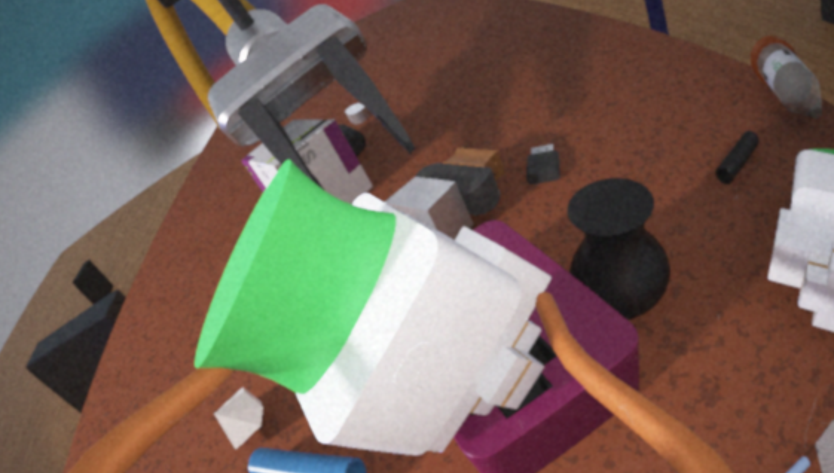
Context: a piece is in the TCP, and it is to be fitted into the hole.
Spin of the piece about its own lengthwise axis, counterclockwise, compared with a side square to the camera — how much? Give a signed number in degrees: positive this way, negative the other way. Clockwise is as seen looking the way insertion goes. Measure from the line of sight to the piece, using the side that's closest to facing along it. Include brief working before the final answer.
Across its lower end, its midline runs from [476, 400] to [525, 320]
Square to the camera, that would run from [485, 406] to [515, 315]
So it's rolled about 18° clockwise
So: -18
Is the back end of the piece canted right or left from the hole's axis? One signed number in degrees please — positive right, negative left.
-28
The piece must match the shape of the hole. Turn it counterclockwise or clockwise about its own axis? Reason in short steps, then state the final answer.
Across its lower end, its midline runs from [476, 400] to [525, 320]
Matched to the hole, that would run from [473, 396] to [530, 323]
So it's rolled about 8° counterclockwise
So: Clockwise
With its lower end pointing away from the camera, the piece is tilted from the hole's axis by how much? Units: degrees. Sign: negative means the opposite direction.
7
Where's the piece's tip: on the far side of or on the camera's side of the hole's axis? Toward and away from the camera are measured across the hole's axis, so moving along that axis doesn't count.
Camera's side
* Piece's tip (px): [501, 361]
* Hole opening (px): [502, 368]
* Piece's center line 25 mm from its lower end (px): [442, 342]
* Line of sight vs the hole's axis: 36°
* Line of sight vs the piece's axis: 40°
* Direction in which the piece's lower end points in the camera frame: [0.76, 0.34, 0.55]
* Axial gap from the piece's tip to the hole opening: 7.5 mm
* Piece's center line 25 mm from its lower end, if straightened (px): [476, 308]
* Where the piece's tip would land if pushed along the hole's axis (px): [506, 374]
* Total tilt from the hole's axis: 29°
